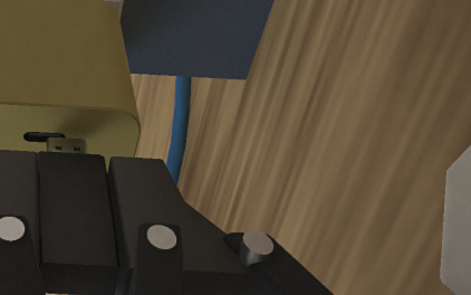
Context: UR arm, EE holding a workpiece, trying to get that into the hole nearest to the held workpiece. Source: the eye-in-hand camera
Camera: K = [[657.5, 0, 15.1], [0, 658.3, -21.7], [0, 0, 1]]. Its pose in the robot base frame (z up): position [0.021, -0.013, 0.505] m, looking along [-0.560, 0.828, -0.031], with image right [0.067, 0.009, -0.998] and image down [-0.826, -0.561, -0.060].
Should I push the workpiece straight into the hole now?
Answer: No. Swing the workpiece's rear end 5.3° farther from the camera, pivoting on its tip. Move the workpiece 4.4 mm left. Then slide it straight in.

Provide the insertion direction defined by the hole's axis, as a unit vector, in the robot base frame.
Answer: [-0.01, 1.00, 0.00]

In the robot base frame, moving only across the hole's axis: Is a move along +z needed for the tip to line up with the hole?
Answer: Yes

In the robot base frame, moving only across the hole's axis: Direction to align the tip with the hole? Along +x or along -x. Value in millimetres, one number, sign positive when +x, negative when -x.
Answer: -0.3

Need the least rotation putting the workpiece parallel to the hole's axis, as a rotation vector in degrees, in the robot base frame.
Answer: [0, 0, -5]

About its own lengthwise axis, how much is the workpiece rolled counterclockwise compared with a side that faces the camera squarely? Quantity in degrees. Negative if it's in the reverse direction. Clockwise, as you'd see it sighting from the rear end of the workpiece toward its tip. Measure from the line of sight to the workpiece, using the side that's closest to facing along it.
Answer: -9.6

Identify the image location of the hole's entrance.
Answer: (44, 137)

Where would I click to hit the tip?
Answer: (66, 141)

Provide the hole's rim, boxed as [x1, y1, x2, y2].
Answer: [23, 131, 65, 143]

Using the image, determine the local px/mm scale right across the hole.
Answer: 4.9

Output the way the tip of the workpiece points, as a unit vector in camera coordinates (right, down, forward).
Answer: [0.01, -0.48, 0.88]

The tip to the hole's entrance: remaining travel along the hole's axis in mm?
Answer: 1.1 mm

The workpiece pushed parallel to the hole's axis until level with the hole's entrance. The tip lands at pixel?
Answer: (65, 137)

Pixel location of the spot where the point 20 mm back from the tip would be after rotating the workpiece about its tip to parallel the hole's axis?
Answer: (72, 226)

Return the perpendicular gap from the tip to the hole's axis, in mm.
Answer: 4.4
